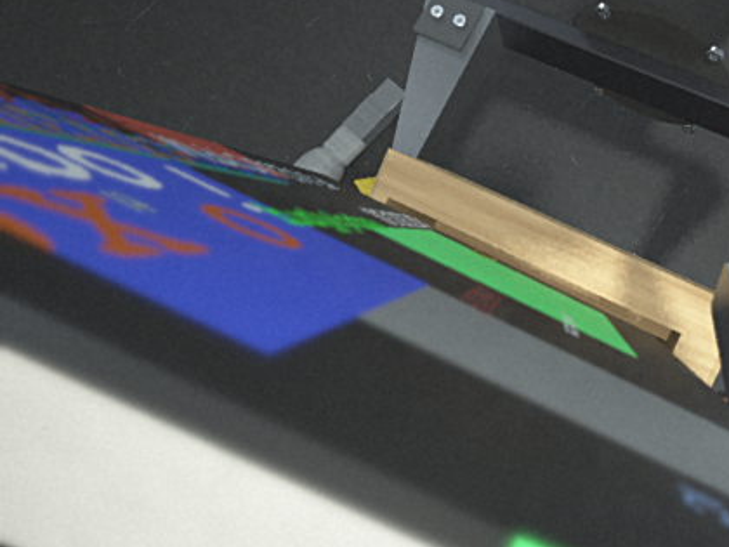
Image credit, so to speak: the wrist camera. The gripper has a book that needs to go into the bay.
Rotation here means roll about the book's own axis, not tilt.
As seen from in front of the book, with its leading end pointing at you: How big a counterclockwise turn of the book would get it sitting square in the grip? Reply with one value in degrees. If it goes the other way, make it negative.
-25
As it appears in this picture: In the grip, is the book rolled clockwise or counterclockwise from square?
clockwise
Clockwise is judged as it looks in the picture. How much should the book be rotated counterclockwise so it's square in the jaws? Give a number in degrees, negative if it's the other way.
25
